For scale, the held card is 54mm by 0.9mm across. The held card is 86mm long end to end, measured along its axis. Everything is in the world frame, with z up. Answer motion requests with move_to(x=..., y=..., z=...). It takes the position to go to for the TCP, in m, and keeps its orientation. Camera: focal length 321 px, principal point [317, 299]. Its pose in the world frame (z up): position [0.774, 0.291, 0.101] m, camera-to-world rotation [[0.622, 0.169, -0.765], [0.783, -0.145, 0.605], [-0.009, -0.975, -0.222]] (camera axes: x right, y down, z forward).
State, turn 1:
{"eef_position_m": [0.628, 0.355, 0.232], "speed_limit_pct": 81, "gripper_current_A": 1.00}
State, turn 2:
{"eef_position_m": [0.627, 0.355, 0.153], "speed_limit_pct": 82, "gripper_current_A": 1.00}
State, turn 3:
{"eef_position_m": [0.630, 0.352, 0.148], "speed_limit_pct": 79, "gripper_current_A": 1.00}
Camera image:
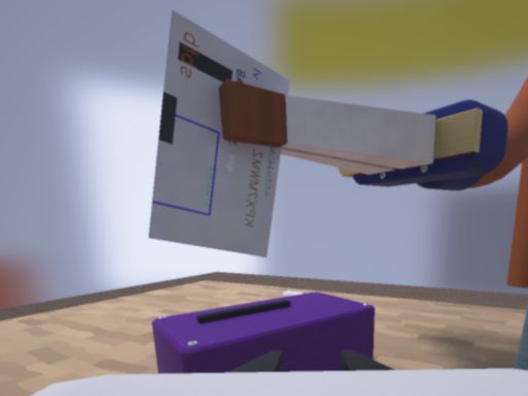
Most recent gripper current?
1.00 A

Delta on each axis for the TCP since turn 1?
[0.002, -0.003, -0.084]

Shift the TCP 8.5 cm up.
move_to(x=0.630, y=0.352, z=0.233)
